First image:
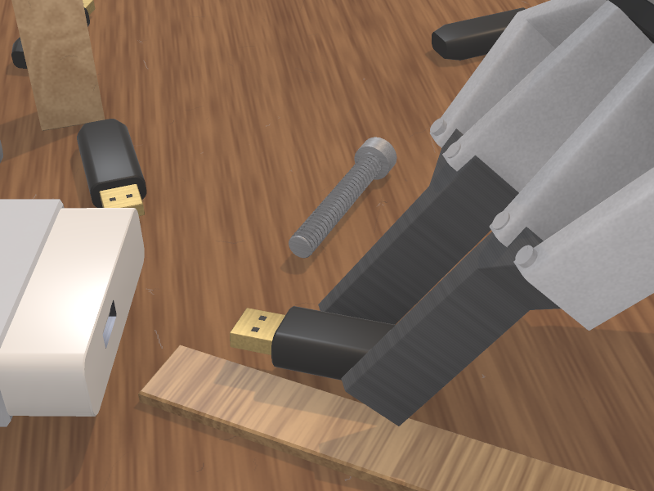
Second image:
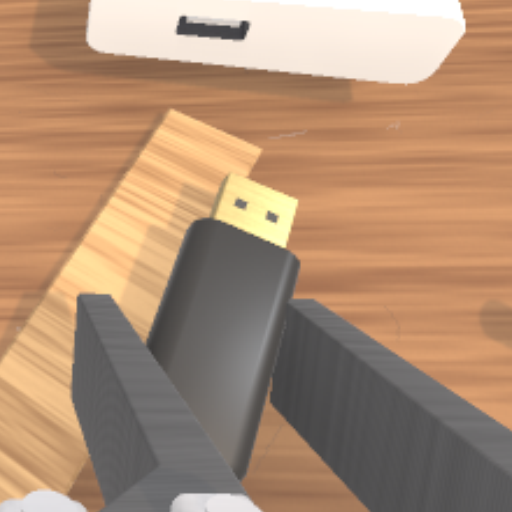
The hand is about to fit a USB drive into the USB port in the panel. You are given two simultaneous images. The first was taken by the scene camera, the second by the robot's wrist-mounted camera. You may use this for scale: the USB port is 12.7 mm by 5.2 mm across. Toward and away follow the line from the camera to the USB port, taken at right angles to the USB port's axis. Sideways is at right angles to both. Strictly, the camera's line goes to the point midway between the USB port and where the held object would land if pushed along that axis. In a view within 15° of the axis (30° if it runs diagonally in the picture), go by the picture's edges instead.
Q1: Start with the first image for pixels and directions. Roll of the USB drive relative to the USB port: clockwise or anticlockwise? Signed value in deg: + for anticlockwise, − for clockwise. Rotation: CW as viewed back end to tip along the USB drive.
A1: -7
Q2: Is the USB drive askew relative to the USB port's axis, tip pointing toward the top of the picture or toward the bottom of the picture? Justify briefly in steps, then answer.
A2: Tip at (238, 327)
30 mm back along its center line: (351, 348)
If it were straight, that would be at (355, 327)
The difference has a component of 21.1 px toward the bottom of the picture
At about 4.0 px/mm, that's 21.1 / 4.0 = 5.3 mm
Its back end leans asin(5.3 / 30) = 10° that way, so its tip points toward the top of the picture
Final answer: Up
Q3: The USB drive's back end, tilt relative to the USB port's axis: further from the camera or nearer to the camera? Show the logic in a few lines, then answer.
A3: If it were straight, the USB drive would be seen about 82° from end-on
It's seen about 71° from end-on
Its back end leans 82 - 71 = 11° nearer to the camera, so its tip points further from the camera
Final answer: Nearer
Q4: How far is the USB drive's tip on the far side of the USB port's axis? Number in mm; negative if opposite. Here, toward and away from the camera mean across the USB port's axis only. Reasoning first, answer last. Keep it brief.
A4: The first image: tip at (238, 327), USB port at (109, 323)
The second image: tip at (258, 190), USB port at (212, 28)
Let g be the gap along the axis, d the offset away from the first image's camera, and s the offset downward in the first image
s ≈ 0.7 mm
In the first image it looks 32.2 mm out along the axis: 0.97 g + 0.26 d = 32.2
In the second image it looks 7.6 mm across the axis (right is positive): 0.58 d - 0.81 s = 7.6
Solving: g = 29.4 mm, d = 14.1 mm
Final answer: +14.1
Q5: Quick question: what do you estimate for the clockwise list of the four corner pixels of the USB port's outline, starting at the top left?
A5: (113, 298), (116, 314), (105, 349), (102, 333)
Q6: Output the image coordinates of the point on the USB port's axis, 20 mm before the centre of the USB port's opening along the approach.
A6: (191, 324)
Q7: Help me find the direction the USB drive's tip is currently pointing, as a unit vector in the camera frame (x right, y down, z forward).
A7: [-0.95, -0.16, 0.25]
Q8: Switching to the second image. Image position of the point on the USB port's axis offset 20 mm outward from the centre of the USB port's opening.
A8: (212, 108)
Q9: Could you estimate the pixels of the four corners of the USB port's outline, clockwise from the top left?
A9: (180, 15), (251, 21), (243, 41), (174, 34)
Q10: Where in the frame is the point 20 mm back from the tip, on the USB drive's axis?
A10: (229, 285)
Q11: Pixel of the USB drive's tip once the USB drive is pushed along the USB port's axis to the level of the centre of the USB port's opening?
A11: (253, 67)
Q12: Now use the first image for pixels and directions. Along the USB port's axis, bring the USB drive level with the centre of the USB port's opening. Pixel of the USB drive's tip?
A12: (124, 326)
